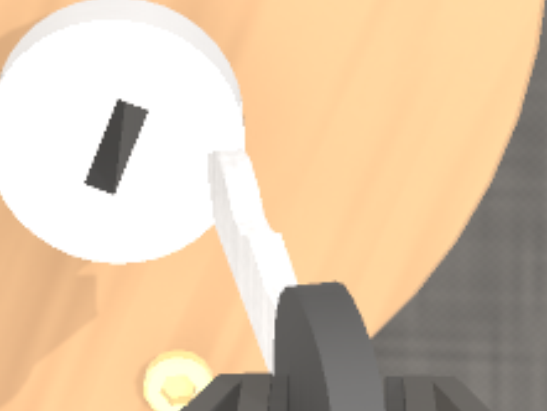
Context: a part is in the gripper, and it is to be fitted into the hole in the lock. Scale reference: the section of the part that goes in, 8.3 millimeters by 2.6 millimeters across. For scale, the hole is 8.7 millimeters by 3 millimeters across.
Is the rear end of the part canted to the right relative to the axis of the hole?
yes
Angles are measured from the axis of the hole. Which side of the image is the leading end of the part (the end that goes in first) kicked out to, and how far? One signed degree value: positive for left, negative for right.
10.3°
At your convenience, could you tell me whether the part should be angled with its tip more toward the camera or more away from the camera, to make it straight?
Away
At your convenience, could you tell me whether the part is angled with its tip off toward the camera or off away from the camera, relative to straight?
Toward
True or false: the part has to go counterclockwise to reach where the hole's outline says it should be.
False.
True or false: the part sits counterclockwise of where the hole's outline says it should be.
True.
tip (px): (222, 164)
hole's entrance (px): (116, 147)
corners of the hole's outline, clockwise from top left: (117, 97), (149, 110), (114, 195), (83, 183)
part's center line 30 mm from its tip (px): (296, 352)
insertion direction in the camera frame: [-0.06, -0.46, 0.89]
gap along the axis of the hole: 4.5 mm
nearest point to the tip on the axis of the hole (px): (113, 165)
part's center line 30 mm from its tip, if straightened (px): (226, 311)
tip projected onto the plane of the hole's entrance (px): (221, 146)
